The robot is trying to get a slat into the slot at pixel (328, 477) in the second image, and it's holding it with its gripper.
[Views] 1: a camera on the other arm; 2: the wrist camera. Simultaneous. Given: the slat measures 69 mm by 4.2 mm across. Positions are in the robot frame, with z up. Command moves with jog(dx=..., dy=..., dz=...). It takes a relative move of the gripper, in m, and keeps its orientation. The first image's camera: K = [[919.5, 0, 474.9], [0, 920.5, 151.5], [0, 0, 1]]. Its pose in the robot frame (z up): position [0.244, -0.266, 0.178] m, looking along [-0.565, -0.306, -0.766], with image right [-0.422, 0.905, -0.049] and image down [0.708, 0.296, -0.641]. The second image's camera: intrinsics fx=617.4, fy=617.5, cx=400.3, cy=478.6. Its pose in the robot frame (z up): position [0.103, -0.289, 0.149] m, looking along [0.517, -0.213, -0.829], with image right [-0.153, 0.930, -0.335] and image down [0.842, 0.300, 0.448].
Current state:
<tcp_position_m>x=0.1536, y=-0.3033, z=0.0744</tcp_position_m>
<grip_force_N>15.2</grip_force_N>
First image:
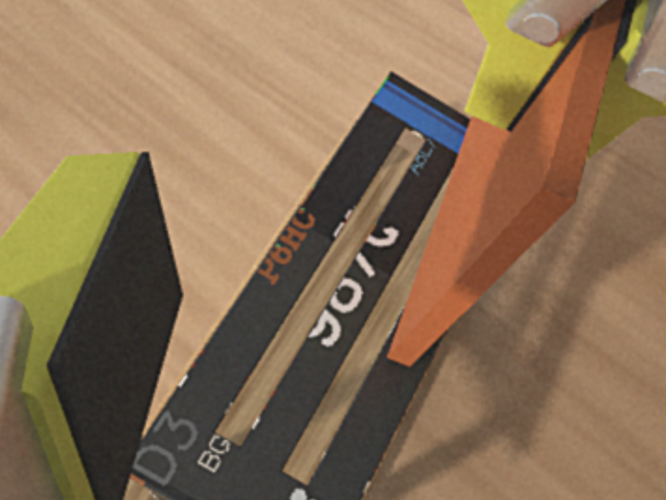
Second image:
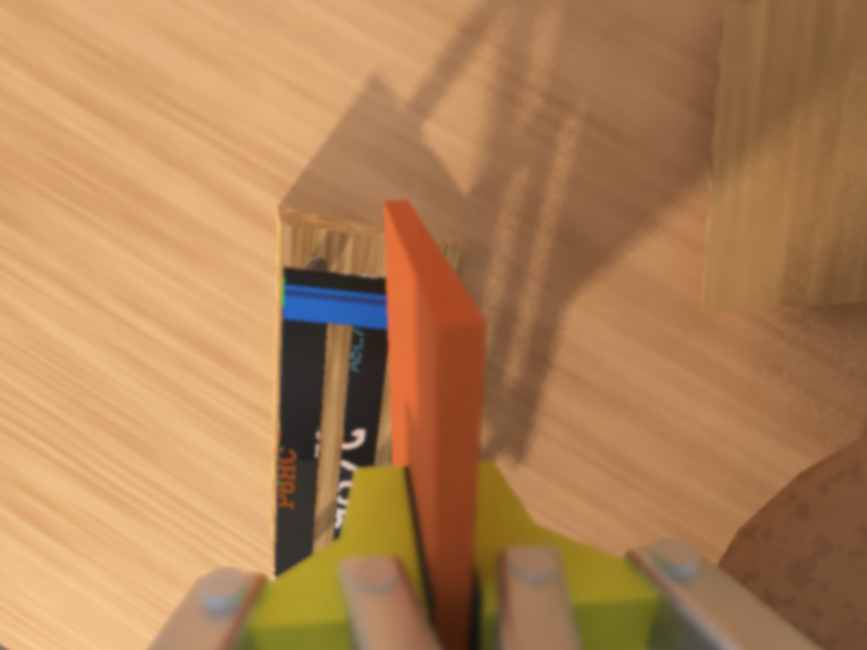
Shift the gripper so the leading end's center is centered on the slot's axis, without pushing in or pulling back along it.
jog(dx=0.0244, dy=-0.0112, dz=0.0054)
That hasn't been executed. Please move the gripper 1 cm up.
jog(dx=0.0000, dy=0.0000, dz=0.0100)
